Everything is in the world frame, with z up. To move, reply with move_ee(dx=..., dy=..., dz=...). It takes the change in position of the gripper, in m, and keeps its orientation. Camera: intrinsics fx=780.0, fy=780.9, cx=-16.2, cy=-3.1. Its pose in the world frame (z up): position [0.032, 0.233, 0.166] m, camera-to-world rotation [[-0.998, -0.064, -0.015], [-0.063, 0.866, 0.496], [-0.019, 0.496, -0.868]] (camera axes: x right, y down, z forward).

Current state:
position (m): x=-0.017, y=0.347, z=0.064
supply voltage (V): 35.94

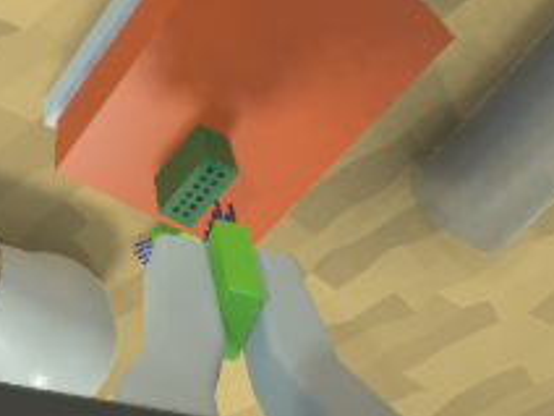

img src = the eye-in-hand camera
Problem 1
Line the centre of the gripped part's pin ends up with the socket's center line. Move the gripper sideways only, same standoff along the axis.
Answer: move_ee(dx=0.001, dy=0.002, dz=0.000)

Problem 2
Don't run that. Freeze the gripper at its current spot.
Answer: move_ee(dx=0.000, dy=0.000, dz=0.000)
